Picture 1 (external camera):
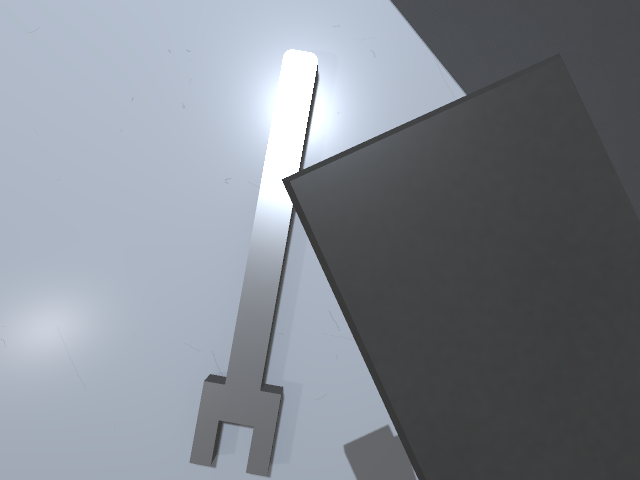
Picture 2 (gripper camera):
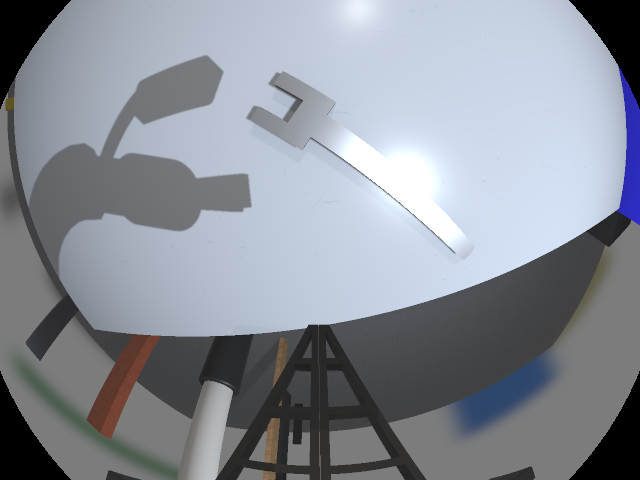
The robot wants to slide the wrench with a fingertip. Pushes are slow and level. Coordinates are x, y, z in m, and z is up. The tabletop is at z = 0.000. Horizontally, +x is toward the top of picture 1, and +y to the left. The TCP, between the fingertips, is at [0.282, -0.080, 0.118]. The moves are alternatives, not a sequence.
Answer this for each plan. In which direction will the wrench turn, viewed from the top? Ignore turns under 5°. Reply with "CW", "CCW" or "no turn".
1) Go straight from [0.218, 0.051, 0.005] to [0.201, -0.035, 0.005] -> CCW
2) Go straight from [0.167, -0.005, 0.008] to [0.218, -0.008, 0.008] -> no turn
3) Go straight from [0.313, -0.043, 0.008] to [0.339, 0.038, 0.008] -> CCW
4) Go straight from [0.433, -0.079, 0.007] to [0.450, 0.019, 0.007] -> CCW
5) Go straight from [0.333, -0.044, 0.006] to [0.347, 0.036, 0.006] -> CCW
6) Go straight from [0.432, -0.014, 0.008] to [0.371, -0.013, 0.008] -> no turn
